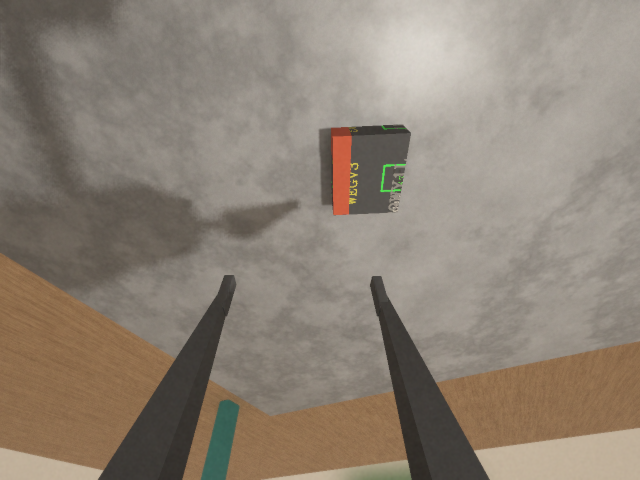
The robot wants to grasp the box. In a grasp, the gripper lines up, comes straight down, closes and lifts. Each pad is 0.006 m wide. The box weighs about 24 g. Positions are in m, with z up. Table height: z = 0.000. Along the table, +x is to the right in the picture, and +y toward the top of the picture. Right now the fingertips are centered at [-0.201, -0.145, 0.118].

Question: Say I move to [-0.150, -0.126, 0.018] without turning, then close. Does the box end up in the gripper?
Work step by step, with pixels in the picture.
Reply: Open fingertips: [318, 175] and [411, 177]
Their height above the table: 0.018 m
Way in: clear.
The fingers overlap it by 0.006 m from their tips.
Width at the pads: 0.059 m
Once gripped, the pads press on it head-on.
Weight: about 24 g
Center of mass: [366, 172], 0.001 m horizontally from the middle of where it's gripped
The pads can hold that.
Answer: Yes

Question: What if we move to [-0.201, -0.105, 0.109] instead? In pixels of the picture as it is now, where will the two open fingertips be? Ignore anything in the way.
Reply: [224, 215] and [376, 217]

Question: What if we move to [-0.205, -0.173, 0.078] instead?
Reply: [250, 265] and [353, 266]
